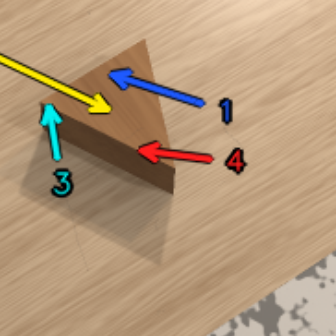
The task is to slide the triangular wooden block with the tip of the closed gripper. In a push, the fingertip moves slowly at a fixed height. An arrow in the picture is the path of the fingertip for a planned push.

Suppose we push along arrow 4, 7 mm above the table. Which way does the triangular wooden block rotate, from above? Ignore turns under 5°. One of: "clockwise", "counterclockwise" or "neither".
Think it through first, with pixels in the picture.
The push goes from [209, 159] to [141, 150].
In the picture, it goes mostly left.
The center of mass is at [119, 116]. Projected to the push's height, it's at [120, 123].
The push's line passes below the center of mass.
Pushing left, below the center of mass, turns it clockwise.
Answer: clockwise
